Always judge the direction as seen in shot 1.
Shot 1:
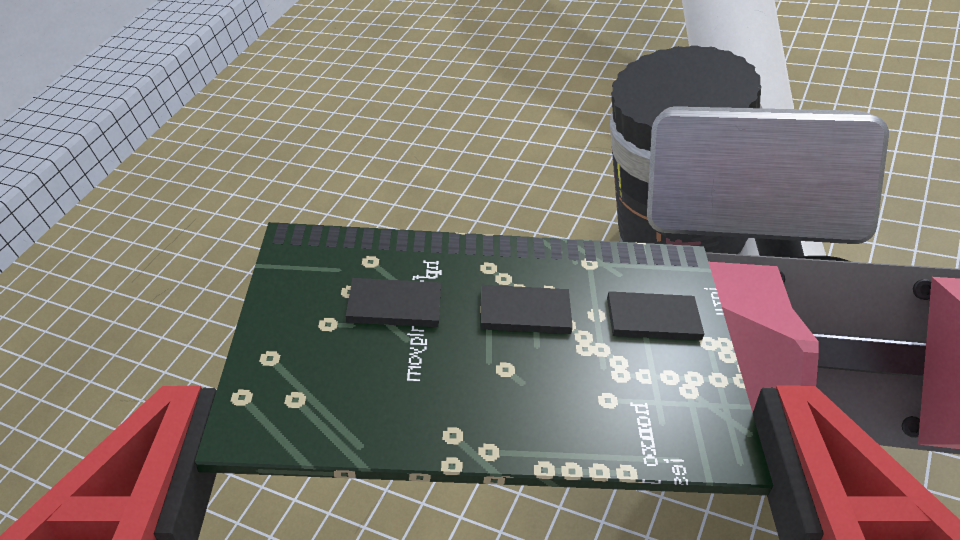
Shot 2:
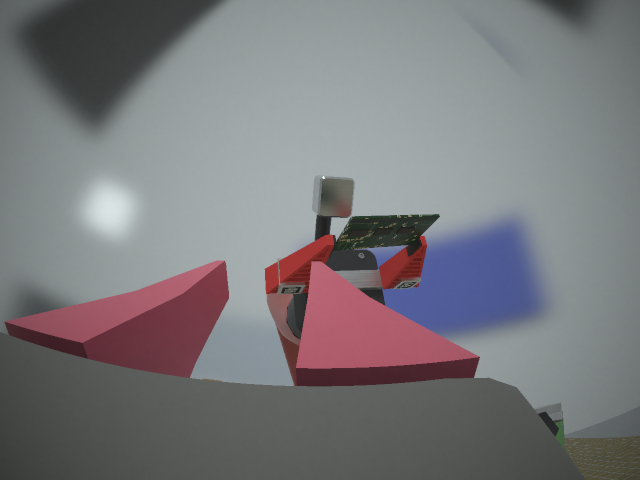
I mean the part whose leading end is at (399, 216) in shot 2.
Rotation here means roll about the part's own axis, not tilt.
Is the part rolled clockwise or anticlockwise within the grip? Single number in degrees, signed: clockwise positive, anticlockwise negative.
4
